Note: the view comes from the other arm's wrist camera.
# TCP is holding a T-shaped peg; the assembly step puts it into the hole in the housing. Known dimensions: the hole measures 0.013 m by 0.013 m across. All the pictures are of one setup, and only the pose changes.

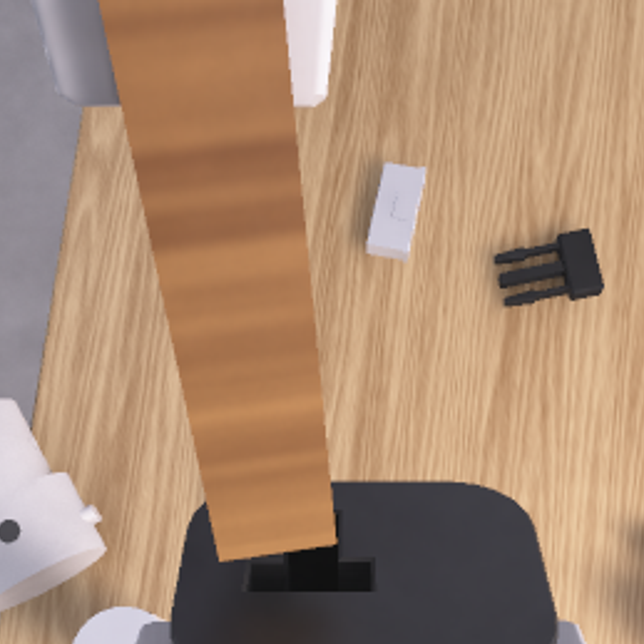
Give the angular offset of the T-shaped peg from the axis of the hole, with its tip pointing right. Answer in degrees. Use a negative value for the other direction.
4

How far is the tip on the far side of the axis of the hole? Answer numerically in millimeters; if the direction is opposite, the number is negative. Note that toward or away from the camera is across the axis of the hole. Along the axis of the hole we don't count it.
0
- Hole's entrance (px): [310, 548]

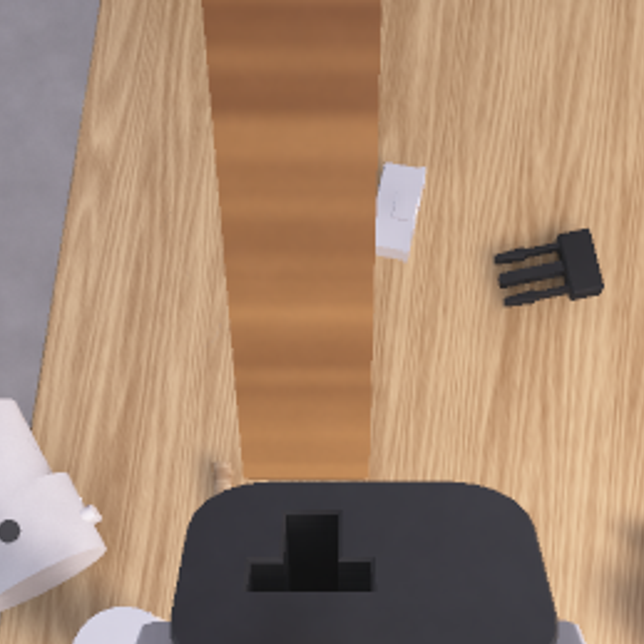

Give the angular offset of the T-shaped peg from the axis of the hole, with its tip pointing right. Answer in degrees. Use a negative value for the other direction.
0

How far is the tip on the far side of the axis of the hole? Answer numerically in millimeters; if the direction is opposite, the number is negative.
0
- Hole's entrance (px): [310, 548]

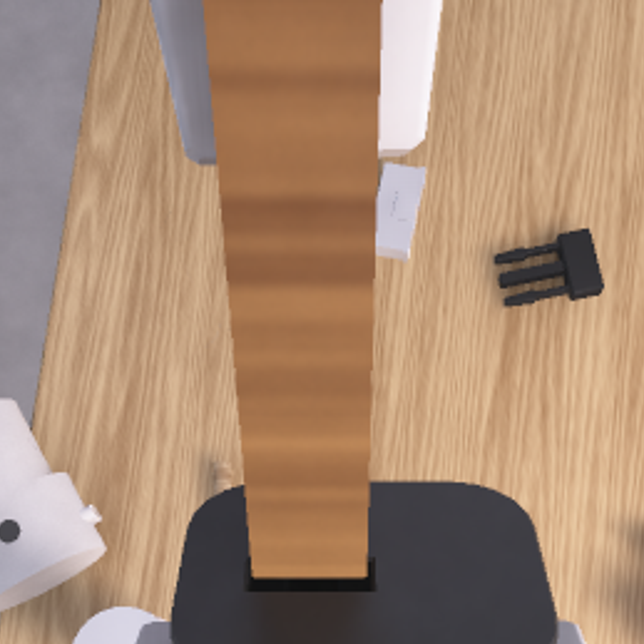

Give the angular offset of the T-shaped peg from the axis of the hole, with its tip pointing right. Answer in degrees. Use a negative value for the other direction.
0

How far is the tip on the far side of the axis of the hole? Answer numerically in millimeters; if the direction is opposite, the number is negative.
0
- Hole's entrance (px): [310, 548]

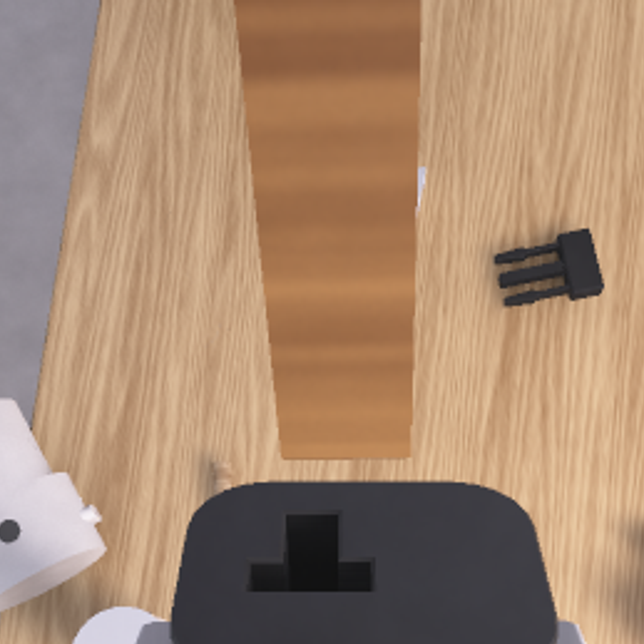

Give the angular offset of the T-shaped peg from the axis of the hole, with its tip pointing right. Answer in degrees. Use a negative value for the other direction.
2

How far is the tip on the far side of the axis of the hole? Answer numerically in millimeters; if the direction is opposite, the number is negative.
-1
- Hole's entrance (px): [310, 548]

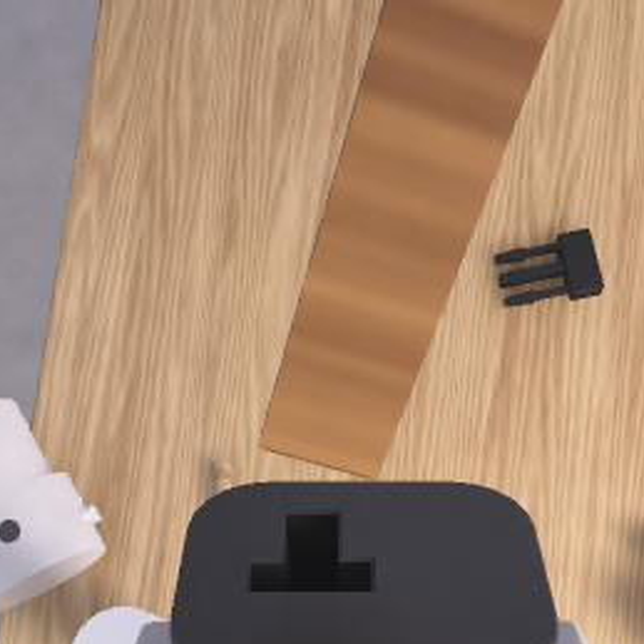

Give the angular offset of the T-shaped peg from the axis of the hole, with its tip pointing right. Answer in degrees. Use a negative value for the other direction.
-17

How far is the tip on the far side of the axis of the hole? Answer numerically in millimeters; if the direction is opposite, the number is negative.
2
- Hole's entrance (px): [310, 548]

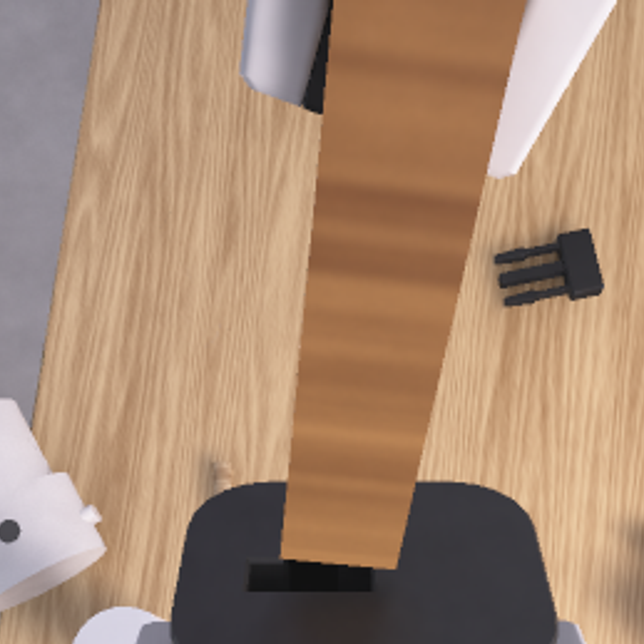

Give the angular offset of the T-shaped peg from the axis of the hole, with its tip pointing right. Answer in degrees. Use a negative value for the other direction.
-6

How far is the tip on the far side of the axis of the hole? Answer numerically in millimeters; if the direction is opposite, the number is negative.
0
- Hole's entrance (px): [310, 548]
